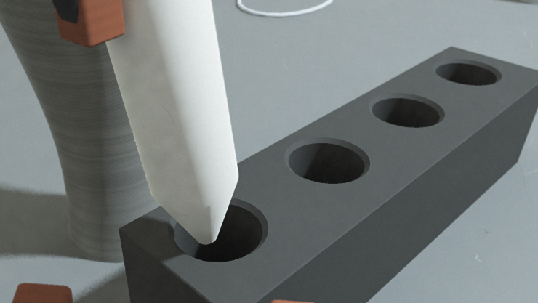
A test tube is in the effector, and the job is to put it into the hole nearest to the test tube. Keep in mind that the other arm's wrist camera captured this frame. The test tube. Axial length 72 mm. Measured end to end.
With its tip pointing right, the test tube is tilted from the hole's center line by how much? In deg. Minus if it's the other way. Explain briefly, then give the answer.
Tip at (206, 237)
50 mm back along its center line: (169, 71)
If it were straight, that would be at (200, 64)
The difference has a component of 31.3 px left
At about 4.63 px/mm, that's 31.3 / 4.63 = 6.8 mm
Its upper end leans asin(6.8 / 50) = 8° that way, so its tip points right
=> 8
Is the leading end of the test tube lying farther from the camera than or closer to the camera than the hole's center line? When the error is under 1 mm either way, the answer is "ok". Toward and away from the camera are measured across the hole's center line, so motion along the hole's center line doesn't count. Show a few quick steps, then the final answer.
Tip at (206, 237), hole at (218, 226)
Gap along the axis ≈ 0.5 mm
Pushed straight in, it lands at (207, 238)
Its miss has a component of 11.5 px closer to the camera
Scale that way ≈ 2.38 px/mm
Offset = 11.5 / 2.38 = 4.8 mm
=> Closer
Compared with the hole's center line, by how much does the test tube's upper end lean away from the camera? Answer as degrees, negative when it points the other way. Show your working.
If it were straight, the test tube would be seen about 48° from end-on
It's seen about 46° from end-on
Its upper end leans 48 - 46 = 2° closer to the camera, so its tip points farther from the camera
=> -2
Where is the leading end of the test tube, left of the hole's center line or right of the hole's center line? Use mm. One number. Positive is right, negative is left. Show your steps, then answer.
Tip at (206, 237), hole at (218, 226)
Gap along the axis ≈ 0.5 mm
Pushed straight in, it lands at (207, 238)
Its miss has a component of 11.4 px left
Scale that way ≈ 3.61 px/mm
Offset = 11.4 / 3.61 = 3.2 mm
=> -3.2
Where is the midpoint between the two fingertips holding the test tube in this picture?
(156, 12)
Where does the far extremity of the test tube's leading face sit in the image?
(206, 230)
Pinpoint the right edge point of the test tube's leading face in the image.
(217, 235)
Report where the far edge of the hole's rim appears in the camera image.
(216, 199)
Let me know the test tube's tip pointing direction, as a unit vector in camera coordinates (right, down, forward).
[0.15, 0.77, 0.62]
